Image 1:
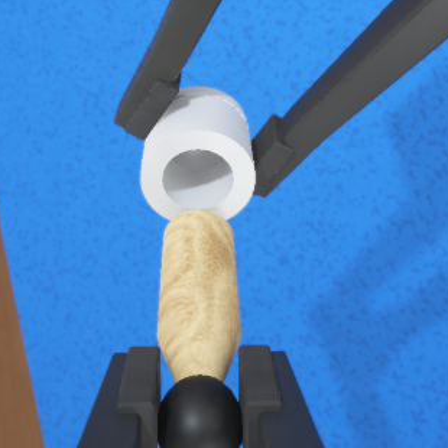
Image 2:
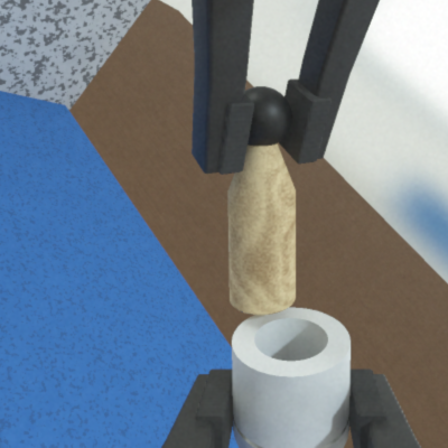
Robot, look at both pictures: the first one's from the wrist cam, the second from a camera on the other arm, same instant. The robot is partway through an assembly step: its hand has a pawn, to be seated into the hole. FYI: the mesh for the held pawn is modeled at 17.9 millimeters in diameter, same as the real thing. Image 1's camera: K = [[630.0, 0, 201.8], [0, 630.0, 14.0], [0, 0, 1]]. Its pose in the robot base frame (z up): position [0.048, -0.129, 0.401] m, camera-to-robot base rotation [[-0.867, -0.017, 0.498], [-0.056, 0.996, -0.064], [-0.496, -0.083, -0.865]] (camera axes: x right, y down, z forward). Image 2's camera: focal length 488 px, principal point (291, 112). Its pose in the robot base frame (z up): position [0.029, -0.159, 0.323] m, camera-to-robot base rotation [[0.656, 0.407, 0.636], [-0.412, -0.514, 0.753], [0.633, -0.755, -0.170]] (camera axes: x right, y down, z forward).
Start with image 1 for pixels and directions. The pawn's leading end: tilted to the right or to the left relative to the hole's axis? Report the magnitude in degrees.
0 degrees
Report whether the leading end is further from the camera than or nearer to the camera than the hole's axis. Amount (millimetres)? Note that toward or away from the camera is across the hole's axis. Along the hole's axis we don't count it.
Further, 15.0 mm
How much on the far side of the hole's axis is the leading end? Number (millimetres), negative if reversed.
15.0
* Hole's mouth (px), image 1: (197, 179)
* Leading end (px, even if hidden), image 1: (198, 236)
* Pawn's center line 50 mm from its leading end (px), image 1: (199, 425)
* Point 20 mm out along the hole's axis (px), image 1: (198, 234)
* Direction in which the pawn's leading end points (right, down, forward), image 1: [-0.01, -0.36, 0.93]
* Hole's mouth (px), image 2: (291, 338)
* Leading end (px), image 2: (262, 298)
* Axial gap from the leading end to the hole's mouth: 3.5 mm
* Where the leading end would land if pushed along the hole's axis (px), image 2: (262, 310)
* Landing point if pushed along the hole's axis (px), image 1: (198, 227)
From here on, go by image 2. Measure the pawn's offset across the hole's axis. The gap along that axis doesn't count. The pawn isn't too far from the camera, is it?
Yes, it is.
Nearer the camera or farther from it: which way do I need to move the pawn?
Nearer the camera.
